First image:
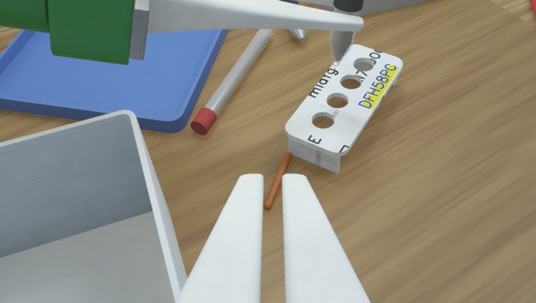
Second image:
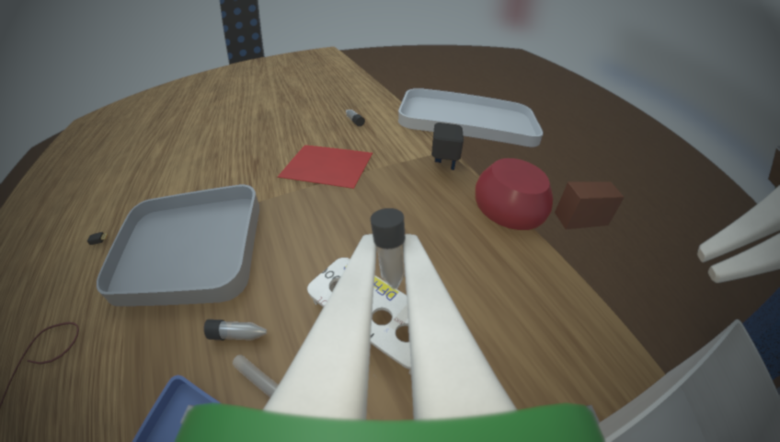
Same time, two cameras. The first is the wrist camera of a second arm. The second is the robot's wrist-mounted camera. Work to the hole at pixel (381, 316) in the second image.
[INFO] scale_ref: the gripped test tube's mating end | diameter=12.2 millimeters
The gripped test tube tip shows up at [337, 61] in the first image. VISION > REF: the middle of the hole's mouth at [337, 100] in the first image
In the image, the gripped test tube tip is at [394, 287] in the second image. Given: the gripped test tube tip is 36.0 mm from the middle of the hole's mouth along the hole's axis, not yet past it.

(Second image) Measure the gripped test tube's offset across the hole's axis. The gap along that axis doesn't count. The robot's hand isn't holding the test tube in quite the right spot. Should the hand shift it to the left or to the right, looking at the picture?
It should shift it to the left.
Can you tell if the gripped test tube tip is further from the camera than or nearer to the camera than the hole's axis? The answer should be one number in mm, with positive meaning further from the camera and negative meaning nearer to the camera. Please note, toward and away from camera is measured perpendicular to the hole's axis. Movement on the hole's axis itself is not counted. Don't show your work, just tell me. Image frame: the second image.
-2.8
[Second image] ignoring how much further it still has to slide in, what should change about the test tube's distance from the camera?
make it farther
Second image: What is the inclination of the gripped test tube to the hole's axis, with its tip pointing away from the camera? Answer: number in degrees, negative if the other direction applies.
-7.5
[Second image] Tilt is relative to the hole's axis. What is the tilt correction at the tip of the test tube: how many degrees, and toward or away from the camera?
7.5° away from the camera
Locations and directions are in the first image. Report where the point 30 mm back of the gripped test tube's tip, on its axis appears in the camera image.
[346, 10]
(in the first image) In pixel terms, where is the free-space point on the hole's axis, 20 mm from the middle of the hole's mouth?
[339, 75]
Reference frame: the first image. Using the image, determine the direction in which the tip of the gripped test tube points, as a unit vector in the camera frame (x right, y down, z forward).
[-0.07, 0.73, 0.68]
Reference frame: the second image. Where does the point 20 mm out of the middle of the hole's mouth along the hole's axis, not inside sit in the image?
[381, 299]
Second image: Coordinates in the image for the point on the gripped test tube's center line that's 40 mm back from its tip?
[388, 226]
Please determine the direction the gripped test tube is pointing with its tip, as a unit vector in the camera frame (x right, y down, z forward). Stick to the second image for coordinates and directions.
[0.08, 0.81, 0.58]
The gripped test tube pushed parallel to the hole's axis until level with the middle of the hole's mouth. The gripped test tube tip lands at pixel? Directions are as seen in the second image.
[392, 320]
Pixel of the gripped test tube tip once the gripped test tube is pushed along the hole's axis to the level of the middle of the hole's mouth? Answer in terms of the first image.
[334, 108]
